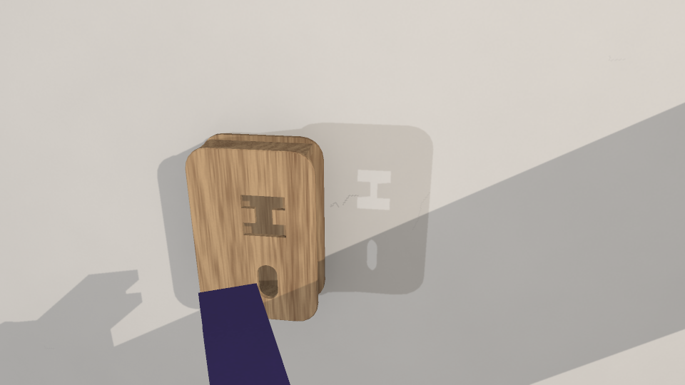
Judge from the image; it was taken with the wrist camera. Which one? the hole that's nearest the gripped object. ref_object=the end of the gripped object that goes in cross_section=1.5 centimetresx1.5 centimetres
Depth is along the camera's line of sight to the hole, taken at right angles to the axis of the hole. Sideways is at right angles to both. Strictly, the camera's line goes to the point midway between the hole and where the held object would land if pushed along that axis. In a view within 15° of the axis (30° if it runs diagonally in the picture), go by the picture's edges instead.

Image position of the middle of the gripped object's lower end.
[230, 312]
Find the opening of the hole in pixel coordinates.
[263, 216]
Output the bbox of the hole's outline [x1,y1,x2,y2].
[240, 194, 285, 237]
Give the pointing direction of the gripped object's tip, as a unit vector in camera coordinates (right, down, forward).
[-0.31, -0.35, 0.88]
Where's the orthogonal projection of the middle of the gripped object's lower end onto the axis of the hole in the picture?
[215, 293]
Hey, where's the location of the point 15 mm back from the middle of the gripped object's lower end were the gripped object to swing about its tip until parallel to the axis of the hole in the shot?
[209, 349]
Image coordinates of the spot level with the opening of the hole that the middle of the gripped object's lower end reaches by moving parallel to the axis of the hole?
[274, 231]
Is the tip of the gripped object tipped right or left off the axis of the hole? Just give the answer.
left
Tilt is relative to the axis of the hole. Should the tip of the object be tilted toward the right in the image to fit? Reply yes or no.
yes
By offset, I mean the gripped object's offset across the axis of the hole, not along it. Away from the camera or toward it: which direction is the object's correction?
Toward the camera.
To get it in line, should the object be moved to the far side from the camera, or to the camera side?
To the camera side, 3.2 mm.
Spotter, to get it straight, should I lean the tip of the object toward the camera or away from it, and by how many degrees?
Toward the camera, 14°
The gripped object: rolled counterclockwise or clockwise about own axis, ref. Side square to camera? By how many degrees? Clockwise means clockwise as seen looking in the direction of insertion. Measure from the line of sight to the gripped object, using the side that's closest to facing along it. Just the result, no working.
6° clockwise
